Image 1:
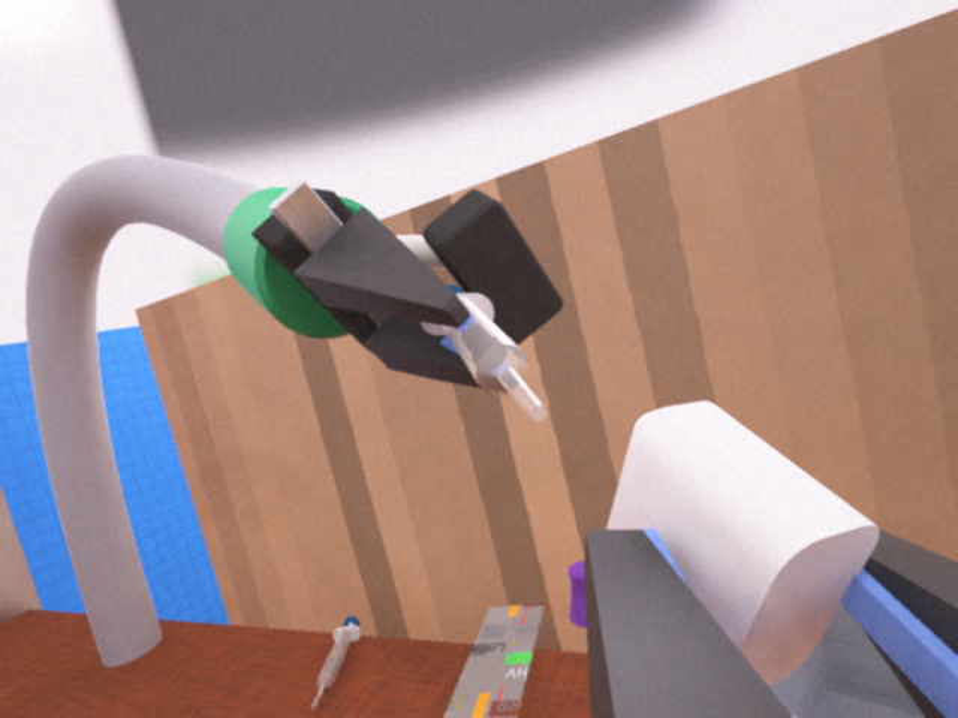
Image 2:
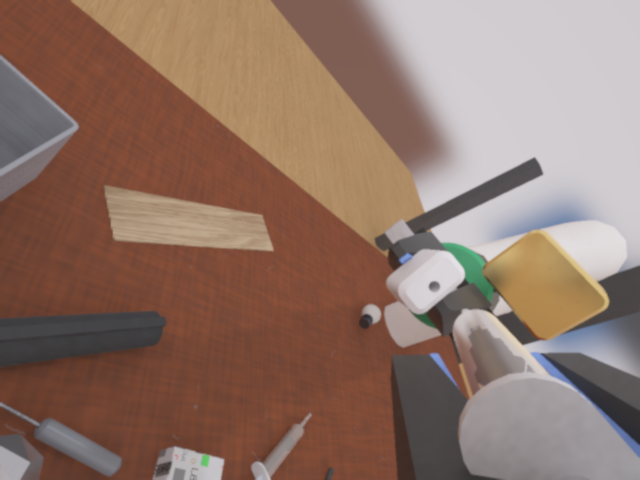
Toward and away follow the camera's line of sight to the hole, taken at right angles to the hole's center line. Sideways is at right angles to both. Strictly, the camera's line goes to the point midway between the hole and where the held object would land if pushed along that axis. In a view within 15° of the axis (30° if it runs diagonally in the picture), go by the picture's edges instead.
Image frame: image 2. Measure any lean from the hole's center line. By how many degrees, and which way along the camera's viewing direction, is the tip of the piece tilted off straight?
15° away from the camera

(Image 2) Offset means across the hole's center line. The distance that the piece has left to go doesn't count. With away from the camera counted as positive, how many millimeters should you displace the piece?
-5.7 mm

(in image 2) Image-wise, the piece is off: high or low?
Low
